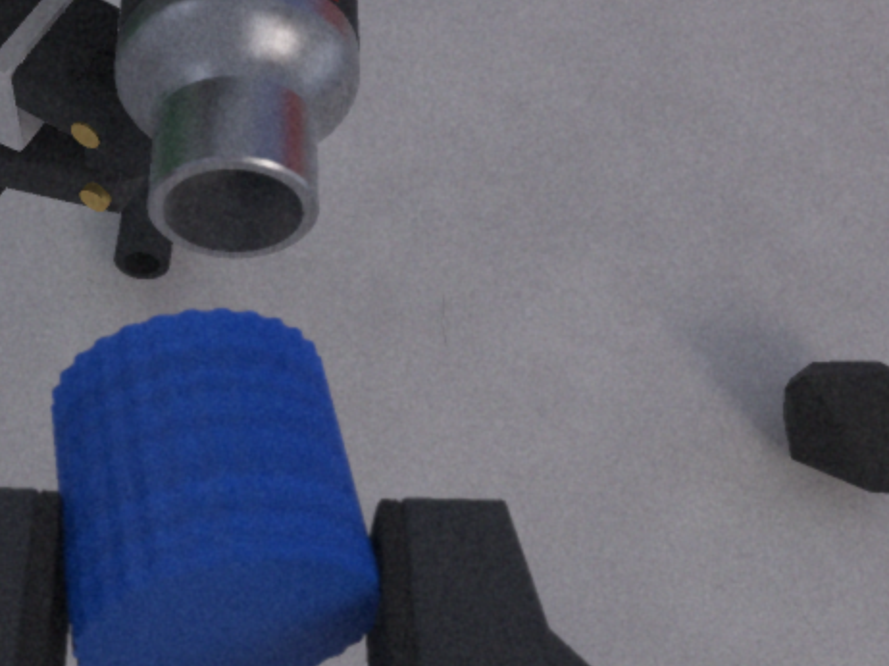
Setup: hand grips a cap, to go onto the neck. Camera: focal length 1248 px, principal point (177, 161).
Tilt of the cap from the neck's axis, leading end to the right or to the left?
Left

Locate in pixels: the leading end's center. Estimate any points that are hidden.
(188, 391)

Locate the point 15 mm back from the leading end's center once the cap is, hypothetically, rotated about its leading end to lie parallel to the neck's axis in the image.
(179, 554)

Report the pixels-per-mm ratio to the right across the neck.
9.2

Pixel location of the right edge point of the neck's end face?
(318, 215)

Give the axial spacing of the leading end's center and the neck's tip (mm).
26.4

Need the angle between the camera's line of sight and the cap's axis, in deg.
57.6

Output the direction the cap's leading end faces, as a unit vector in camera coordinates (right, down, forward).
[-0.14, -0.72, 0.68]

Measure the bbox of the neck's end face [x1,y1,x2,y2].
[147, 159, 319, 260]

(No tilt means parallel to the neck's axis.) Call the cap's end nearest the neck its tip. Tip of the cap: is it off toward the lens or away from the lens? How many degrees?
Away from the lens, 5.1°

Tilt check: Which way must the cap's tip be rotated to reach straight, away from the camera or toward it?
The tip must be rotated 5.1° toward the camera.

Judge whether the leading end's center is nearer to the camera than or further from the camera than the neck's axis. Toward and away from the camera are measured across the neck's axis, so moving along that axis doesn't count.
Nearer

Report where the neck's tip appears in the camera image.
(232, 212)

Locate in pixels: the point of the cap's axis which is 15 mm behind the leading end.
(215, 545)

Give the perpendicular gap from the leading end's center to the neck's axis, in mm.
9.4
